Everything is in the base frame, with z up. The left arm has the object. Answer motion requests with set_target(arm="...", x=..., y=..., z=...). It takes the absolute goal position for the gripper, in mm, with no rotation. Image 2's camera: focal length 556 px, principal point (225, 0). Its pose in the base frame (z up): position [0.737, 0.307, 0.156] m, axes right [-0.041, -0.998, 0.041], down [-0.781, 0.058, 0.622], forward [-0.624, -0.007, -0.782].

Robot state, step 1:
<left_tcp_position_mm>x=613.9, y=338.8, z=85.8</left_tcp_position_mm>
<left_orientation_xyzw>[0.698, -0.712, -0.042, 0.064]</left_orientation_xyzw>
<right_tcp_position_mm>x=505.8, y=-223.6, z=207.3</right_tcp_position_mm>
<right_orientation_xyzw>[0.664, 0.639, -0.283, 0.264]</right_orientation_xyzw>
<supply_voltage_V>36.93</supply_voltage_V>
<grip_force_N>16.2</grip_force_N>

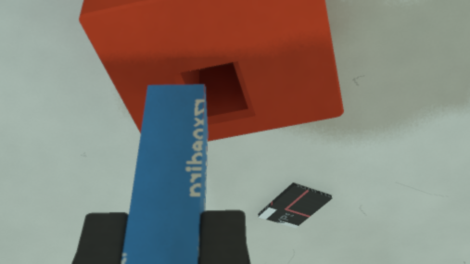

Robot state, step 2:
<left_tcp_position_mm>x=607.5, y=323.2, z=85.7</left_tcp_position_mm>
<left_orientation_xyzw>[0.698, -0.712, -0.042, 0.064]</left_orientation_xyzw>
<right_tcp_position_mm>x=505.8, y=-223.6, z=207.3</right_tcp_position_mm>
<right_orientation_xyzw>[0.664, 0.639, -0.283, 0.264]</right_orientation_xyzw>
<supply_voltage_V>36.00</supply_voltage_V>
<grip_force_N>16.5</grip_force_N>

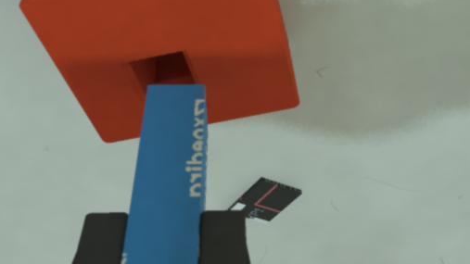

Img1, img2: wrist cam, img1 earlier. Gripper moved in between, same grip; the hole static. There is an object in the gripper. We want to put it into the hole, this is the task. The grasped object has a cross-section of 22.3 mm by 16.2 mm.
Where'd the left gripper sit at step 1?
x=613.9, y=338.8, z=85.8
